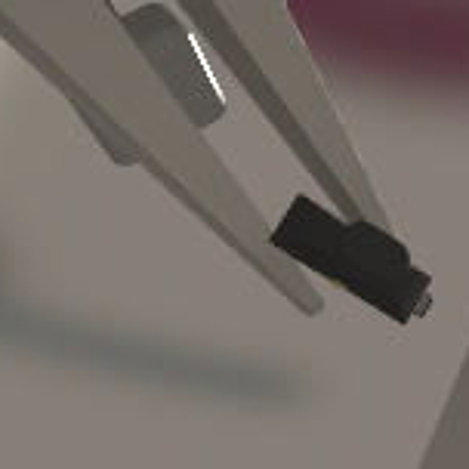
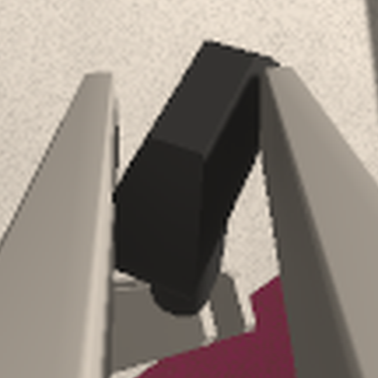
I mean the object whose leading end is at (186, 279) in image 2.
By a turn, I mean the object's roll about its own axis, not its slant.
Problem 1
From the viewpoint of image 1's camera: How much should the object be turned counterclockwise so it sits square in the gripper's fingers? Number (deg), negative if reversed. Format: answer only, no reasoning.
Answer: -24
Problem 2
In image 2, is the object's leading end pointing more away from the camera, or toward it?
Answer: Away
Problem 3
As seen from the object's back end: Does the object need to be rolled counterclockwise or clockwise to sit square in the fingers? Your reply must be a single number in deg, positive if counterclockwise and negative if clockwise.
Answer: 24
